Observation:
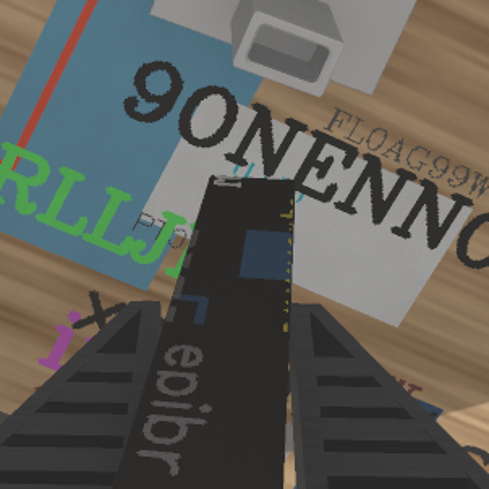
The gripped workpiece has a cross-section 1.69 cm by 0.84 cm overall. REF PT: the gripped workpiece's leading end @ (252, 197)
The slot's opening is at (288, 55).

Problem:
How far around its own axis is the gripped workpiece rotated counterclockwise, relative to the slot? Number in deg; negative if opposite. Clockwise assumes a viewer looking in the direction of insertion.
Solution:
+21

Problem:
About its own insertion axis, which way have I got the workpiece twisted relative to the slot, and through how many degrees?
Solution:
Counterclockwise, through 21 degrees.

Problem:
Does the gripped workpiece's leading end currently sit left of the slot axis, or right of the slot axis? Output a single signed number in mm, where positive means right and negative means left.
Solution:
-12.4

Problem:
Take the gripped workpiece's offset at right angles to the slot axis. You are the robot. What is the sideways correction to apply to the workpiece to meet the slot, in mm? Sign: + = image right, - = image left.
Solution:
+12.4 mm

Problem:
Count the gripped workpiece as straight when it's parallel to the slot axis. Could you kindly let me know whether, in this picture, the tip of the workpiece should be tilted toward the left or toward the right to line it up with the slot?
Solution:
The tip should be tilted toward the left.

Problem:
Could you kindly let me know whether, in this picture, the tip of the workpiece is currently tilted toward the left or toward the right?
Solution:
The tip is tilted toward the right.

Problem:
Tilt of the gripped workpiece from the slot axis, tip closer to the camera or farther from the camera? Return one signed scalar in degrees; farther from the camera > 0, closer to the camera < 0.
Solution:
+12

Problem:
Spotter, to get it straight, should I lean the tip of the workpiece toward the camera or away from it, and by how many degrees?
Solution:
Toward the camera, 12°

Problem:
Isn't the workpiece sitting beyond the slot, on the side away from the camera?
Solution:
Yes

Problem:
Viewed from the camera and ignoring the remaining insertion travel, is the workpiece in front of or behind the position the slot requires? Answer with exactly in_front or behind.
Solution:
behind
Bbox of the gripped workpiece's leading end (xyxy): [212, 176, 292, 217]
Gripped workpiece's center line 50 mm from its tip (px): (225, 354)
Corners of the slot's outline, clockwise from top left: (261, 24), (331, 50), (315, 85), (245, 60)
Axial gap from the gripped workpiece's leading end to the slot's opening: 40.6 mm
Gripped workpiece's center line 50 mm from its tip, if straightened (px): (269, 418)
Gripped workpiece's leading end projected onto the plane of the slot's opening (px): (244, 98)
